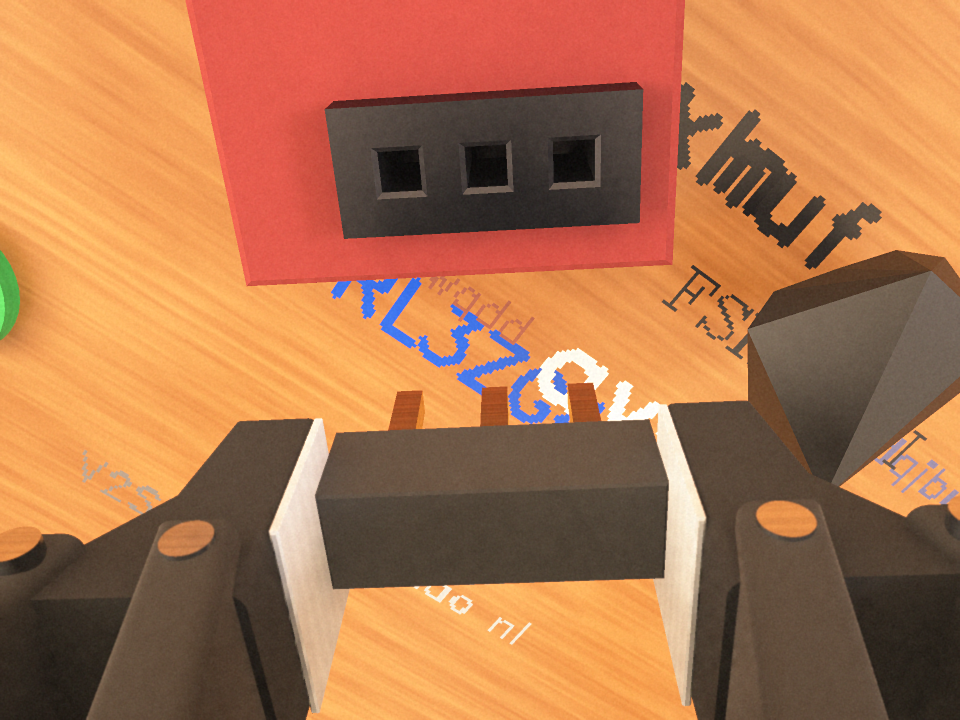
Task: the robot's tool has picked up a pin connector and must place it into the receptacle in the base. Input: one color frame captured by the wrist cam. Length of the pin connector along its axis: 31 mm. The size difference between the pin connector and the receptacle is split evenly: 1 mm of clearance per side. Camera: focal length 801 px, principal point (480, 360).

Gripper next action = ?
Shift the pin connector 2.7 mm left and 29.9 mm to the near side. Then guide it straight in.

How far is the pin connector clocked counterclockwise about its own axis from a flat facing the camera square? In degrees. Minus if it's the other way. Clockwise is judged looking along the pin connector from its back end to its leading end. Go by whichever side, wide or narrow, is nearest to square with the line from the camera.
+3.9
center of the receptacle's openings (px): (486, 167)
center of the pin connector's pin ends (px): (495, 398)
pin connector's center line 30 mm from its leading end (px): (493, 535)
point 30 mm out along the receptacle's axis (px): (479, 239)
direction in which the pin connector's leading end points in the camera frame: [0.02, -0.45, 0.89]
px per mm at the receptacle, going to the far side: 7.3

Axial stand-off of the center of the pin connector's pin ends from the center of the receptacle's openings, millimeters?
Unclear when looking along the axis: probably 4 to 17 mm. A look from the side would settle it.
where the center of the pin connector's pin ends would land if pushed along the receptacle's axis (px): (496, 361)
